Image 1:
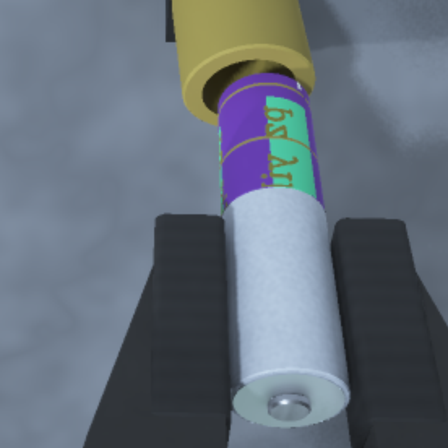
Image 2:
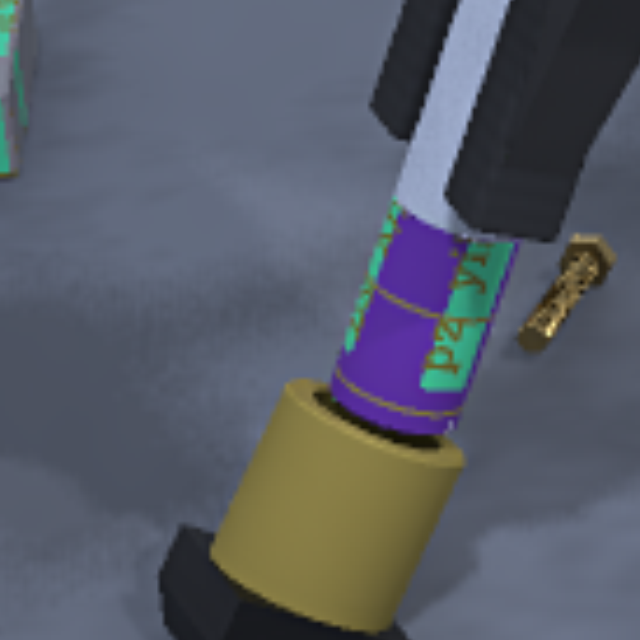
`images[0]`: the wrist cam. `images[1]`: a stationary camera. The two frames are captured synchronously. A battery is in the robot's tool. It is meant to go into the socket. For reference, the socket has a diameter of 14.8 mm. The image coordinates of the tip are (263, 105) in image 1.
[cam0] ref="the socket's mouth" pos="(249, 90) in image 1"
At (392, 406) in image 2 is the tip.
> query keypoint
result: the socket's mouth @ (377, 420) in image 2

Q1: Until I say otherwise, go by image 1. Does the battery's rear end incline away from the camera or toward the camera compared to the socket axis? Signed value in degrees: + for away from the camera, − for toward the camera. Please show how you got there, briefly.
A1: If it were straight, the battery would be seen about 54° from end-on
It's seen about 43° from end-on
Its rear end leans 54 - 43 = 11° toward the camera, so its tip points away from the camera
Answer: -11
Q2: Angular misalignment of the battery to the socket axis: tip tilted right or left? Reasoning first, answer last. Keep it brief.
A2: Tip at (263, 105)
50 mm back along its center line: (288, 402)
If it were straight, that would be at (322, 427)
The difference has a component of 28.7 px left
At about 8.42 px/mm, that's 28.7 / 8.42 = 3.4 mm
Its rear end leans asin(3.4 / 50) = 4° that way, so its tip points right
Answer: right
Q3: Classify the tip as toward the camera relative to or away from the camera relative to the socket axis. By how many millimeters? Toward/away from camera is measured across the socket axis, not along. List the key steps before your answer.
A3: Image 1: tip at (263, 105), socket at (249, 90)
Image 2: tip at (392, 406), socket at (377, 420)
Let g be the gap along the axis, d the offset away from image 1's camera, and s the offset to the right in image 1
s ≈ 1.8 mm
In image 1 it looks 2.8 mm out along the axis: 0.8 g + 0.61 d - 0.01 s = 2.8
In image 2 it looks 0.9 mm across the axis (right is positive): 0.76 d - 0.65 s = 0.9
Solving: g = 1.4 mm, d = 2.7 mm
Answer: 2.7 mm away
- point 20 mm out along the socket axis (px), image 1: (268, 201)
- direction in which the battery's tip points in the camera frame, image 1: [0.02, -0.72, 0.69]
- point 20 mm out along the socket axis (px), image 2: (455, 251)
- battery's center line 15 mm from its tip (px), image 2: (435, 281)
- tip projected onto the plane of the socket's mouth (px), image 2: (387, 418)
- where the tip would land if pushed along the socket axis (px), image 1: (262, 98)
